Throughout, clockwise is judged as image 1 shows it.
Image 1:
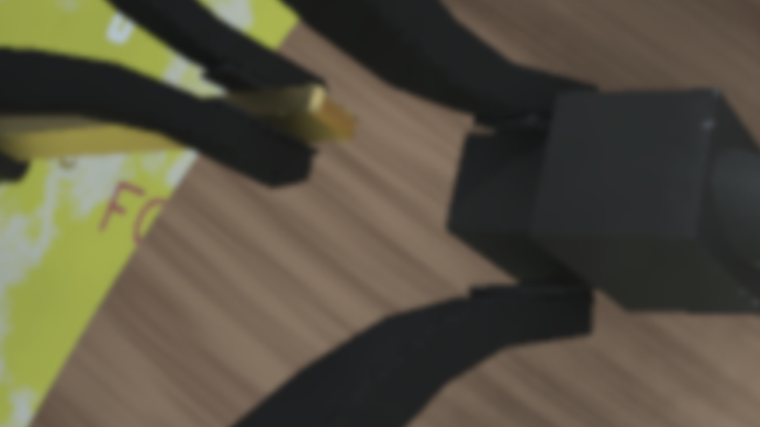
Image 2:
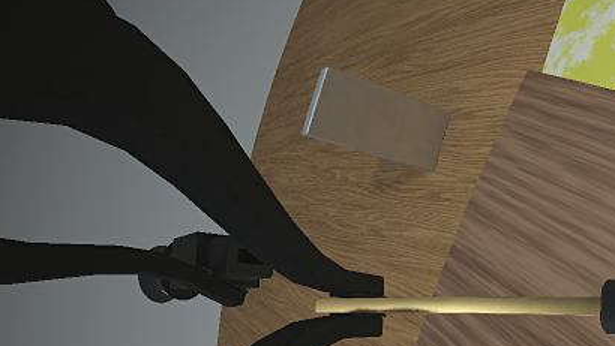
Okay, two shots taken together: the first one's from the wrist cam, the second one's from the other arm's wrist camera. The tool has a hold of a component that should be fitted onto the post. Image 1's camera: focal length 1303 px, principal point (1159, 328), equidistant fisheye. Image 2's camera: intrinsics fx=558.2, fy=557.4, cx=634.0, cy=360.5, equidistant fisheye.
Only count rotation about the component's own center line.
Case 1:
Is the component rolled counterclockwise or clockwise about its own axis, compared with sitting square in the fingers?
Clockwise
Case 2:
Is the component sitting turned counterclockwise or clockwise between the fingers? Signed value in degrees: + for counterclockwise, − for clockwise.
-19.7
